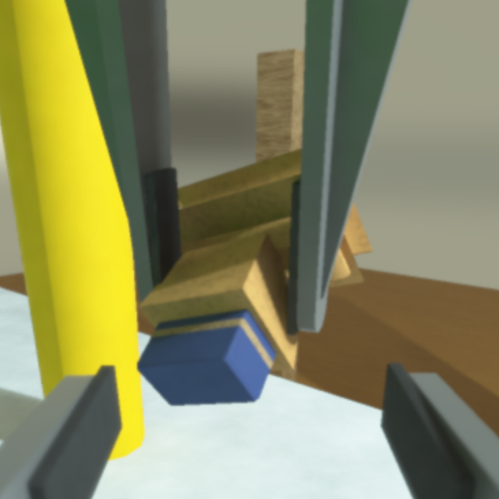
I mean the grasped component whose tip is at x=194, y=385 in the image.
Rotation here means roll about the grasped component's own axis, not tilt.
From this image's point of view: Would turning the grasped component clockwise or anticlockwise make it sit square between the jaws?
clockwise
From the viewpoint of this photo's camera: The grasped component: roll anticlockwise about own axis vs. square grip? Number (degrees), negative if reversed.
20
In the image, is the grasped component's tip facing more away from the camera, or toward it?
toward
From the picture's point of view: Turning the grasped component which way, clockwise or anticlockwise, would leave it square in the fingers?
clockwise
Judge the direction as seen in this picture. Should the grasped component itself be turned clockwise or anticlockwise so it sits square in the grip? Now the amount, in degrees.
clockwise, 20 deg
